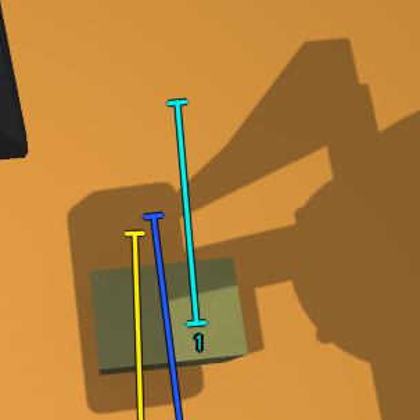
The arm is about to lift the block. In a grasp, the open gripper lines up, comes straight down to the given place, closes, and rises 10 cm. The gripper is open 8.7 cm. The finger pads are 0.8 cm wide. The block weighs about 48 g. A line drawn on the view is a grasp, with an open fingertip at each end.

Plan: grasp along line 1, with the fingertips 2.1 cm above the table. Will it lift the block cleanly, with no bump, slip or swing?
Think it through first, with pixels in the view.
Open fingertips: [177, 102] and [196, 323]
Way in: a finger hits the block at [211, 318].
Answer: No.
